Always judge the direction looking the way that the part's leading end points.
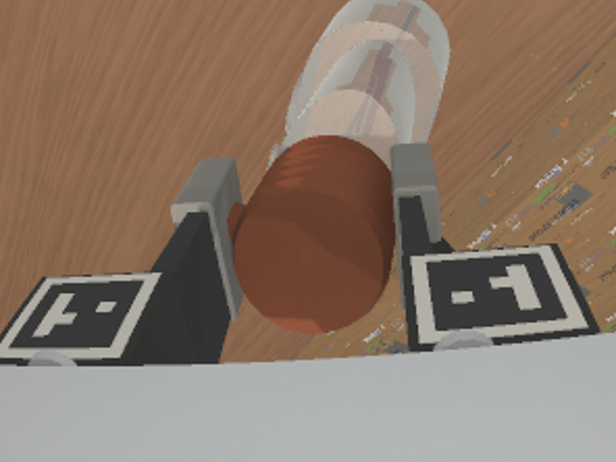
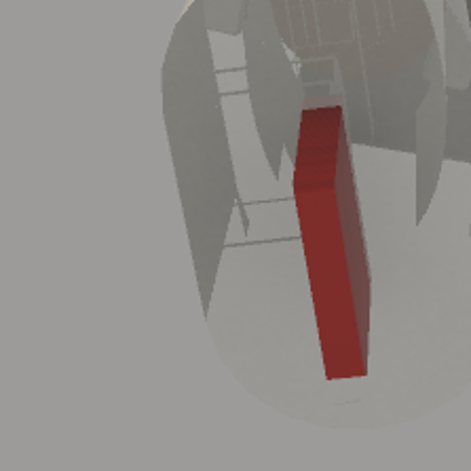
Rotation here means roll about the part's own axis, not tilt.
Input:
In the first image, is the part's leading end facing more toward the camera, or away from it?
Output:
Away
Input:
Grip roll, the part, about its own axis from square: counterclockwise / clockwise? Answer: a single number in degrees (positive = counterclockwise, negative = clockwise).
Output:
-19
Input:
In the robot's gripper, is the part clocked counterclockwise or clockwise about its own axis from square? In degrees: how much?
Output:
Clockwise, 19°
